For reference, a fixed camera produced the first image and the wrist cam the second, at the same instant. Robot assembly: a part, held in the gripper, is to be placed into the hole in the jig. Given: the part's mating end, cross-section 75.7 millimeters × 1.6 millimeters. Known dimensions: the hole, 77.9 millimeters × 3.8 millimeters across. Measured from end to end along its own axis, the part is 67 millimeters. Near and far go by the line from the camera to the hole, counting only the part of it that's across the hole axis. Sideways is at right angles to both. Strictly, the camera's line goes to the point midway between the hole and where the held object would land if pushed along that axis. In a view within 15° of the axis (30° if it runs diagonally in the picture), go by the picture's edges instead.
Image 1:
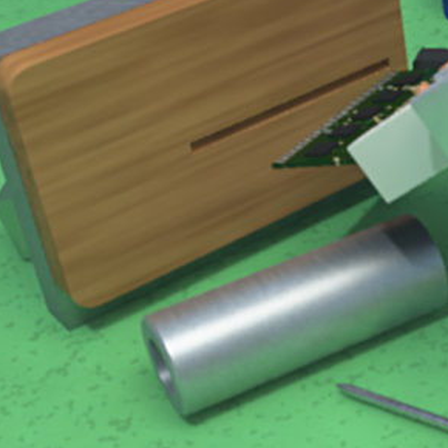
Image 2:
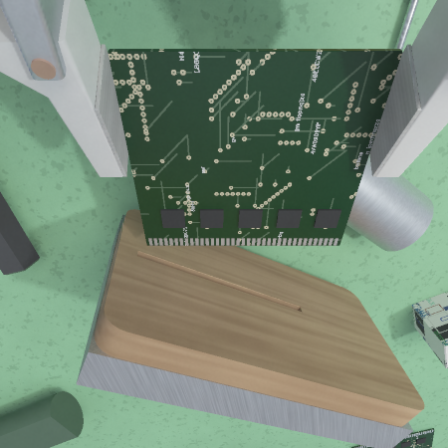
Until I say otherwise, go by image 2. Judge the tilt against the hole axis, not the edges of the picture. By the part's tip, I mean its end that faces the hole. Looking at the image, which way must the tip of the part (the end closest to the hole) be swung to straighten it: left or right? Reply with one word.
left
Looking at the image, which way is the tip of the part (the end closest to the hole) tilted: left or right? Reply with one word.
right
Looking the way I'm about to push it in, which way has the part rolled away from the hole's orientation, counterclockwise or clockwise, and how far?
Clockwise, 3°.
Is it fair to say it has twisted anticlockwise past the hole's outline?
No
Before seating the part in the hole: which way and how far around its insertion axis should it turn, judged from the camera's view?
counterclockwise 3°
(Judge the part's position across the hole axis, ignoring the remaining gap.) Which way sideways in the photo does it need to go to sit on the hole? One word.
right
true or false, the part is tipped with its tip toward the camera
false
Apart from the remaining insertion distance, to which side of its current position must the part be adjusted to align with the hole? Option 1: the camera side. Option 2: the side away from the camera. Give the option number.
2
